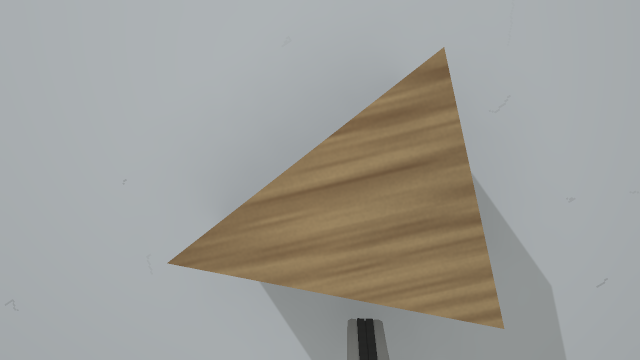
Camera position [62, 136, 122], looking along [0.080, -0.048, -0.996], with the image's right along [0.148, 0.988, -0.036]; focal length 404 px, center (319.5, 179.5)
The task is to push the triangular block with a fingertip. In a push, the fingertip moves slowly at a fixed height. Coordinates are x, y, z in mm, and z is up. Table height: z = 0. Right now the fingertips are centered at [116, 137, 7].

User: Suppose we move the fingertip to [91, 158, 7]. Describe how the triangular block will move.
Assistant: It slides, and turns counterclockwise by about 20° (seen from above).

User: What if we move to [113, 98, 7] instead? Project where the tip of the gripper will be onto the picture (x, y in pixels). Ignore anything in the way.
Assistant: [232, 333]
